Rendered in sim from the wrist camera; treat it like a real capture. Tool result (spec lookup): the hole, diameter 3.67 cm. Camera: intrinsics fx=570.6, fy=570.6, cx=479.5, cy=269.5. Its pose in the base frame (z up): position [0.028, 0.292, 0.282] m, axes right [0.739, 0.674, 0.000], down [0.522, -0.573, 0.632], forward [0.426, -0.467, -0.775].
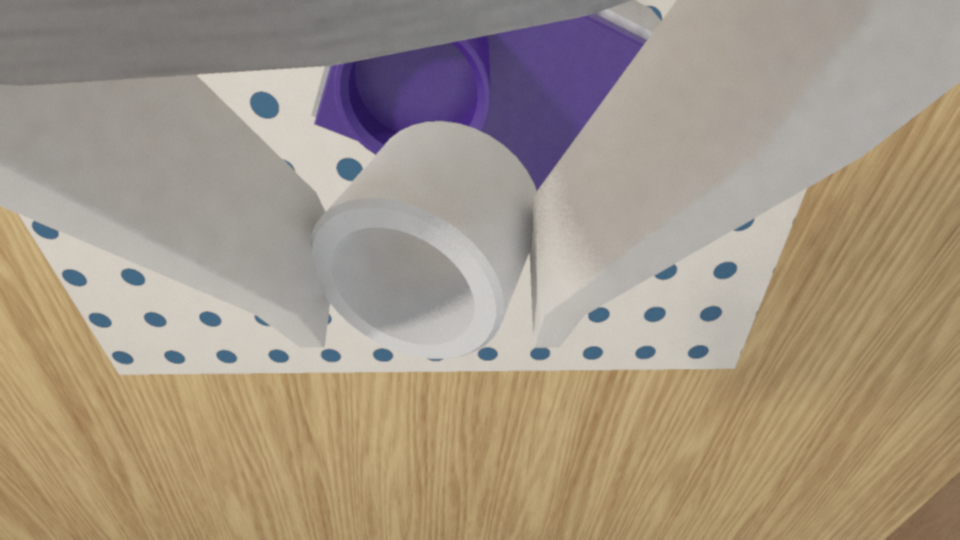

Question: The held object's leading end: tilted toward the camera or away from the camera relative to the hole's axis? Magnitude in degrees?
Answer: toward, 6°
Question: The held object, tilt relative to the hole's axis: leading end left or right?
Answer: right
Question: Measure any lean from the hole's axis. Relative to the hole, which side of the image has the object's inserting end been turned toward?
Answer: Right
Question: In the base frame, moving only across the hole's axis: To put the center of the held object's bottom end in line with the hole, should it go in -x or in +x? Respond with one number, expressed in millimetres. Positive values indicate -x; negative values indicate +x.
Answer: 10
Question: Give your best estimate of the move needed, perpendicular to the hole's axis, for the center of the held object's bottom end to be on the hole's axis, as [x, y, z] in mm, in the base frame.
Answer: [-10.2, -9.1, 0.0]
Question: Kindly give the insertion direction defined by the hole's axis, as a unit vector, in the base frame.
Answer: [0.00, 0.00, -1.00]
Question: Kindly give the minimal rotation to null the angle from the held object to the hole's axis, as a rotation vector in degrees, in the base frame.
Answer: [-13, 12, 0]
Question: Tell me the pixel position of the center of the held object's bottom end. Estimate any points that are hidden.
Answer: (454, 203)
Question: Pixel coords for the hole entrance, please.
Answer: (412, 98)
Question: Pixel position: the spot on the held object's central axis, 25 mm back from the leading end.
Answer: (407, 280)
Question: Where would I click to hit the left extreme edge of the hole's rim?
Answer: (347, 86)
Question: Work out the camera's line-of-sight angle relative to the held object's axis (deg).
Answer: 40°
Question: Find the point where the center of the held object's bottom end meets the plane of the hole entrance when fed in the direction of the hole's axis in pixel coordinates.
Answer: (461, 98)
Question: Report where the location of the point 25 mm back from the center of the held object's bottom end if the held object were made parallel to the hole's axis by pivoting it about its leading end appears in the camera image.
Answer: (449, 280)
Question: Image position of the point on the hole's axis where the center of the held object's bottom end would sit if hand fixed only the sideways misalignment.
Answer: (388, 202)
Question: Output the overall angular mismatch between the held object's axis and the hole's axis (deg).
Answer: 18°
